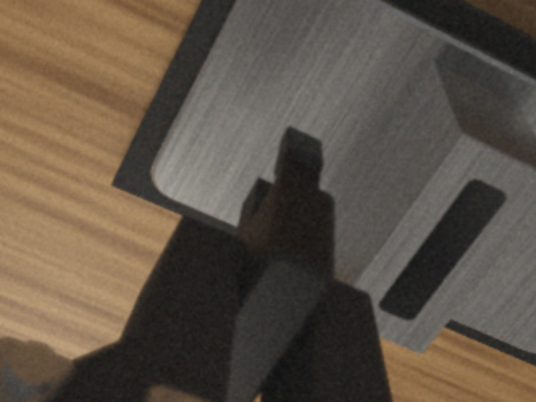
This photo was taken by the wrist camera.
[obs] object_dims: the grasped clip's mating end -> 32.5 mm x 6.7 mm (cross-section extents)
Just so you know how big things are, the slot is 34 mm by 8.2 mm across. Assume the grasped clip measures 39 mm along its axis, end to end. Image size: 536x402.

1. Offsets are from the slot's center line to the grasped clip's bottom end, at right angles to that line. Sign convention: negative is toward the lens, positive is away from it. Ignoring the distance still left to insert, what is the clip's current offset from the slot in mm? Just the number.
-16.5

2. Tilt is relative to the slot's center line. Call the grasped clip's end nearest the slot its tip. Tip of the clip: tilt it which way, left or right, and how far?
2° to the left

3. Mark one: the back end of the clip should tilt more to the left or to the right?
right

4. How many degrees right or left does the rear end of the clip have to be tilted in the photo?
2° right.

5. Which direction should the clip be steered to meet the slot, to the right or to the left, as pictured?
It should be steered to the right.

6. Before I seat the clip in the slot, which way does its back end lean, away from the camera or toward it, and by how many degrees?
Toward the camera, by 2 degrees.
